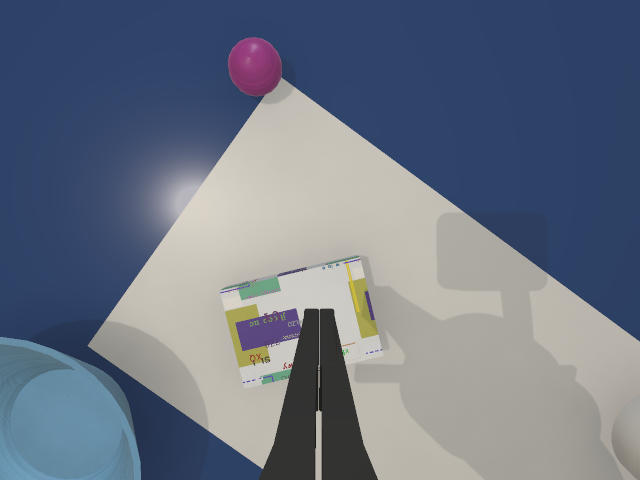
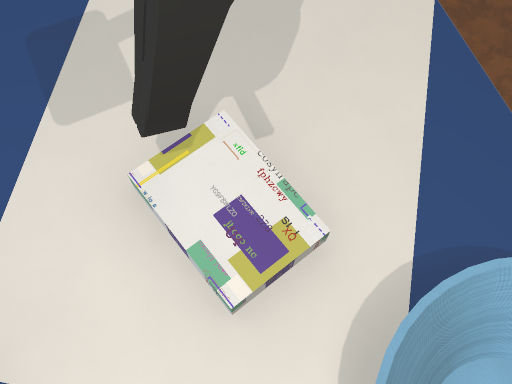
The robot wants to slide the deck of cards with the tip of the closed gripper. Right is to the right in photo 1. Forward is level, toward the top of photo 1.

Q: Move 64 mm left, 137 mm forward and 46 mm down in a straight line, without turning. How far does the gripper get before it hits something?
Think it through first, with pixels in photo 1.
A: Path of the gripper's tip: (319, 328) to (186, 18)
Height above the table: 92 mm to 46 mm
Nothing is in the way.
Answer: All the way
